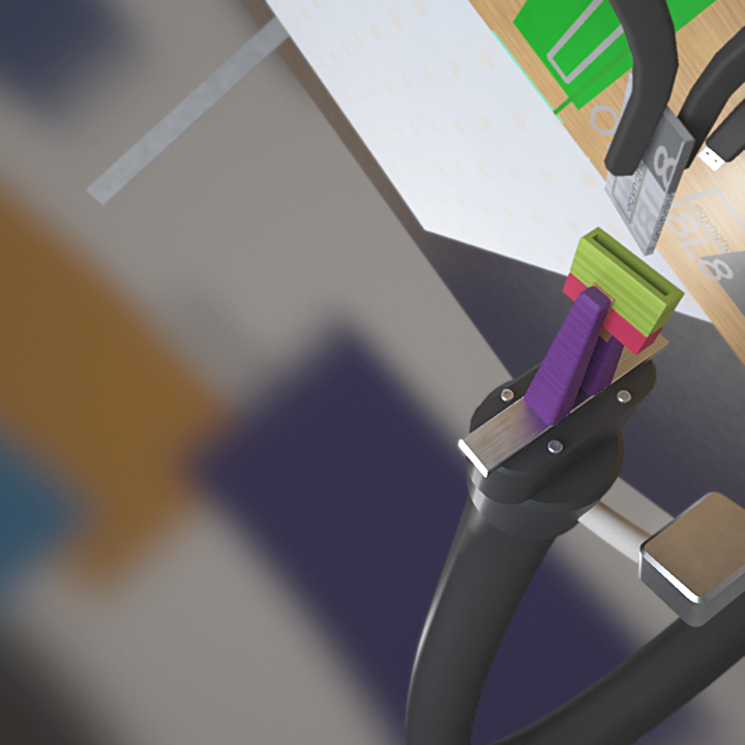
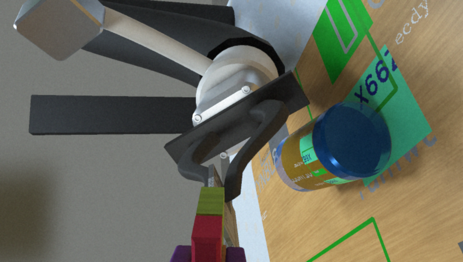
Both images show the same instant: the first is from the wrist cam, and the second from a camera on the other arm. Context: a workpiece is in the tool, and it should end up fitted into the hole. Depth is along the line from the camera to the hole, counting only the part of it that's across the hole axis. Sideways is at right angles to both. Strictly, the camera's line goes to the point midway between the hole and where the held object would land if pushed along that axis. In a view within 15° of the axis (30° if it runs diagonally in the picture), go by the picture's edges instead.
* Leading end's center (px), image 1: [627, 220]
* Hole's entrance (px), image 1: [630, 263]
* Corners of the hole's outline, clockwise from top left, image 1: [591, 237], [598, 233], [673, 291], [665, 296]
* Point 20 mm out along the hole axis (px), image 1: [658, 203]
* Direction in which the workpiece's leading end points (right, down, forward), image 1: [0.19, 0.47, 0.86]
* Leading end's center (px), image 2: [225, 233]
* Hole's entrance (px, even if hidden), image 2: [212, 227]
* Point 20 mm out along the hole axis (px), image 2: [216, 193]
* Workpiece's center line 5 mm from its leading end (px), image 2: [224, 225]
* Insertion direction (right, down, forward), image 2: [-0.02, 0.35, -0.94]
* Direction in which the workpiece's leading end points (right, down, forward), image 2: [0.05, 0.31, -0.95]
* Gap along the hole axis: 0.68 cm
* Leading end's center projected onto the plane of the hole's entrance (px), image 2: [224, 247]
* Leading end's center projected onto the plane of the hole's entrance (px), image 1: [619, 240]

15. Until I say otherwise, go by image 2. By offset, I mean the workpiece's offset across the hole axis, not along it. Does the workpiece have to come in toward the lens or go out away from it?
in

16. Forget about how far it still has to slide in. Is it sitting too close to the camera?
No

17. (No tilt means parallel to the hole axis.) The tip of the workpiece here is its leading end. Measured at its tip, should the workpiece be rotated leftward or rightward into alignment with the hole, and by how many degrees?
Leftward, 4°

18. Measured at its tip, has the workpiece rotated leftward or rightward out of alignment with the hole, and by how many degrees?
Rightward, 4°

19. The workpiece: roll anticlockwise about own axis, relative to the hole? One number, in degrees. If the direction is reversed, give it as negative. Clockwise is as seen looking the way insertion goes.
-23

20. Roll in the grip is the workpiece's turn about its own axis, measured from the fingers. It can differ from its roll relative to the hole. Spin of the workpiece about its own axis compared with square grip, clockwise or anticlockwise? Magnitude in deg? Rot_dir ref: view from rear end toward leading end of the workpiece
Anticlockwise, 11°

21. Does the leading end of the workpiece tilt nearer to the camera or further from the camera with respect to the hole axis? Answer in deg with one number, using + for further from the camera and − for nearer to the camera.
-3

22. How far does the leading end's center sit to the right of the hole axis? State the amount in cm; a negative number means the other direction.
0.40

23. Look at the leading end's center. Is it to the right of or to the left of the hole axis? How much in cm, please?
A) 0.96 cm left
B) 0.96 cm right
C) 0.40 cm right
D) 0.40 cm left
C

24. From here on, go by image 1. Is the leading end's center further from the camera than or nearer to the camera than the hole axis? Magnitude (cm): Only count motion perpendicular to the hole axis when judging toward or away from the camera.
Further, 0.65 cm
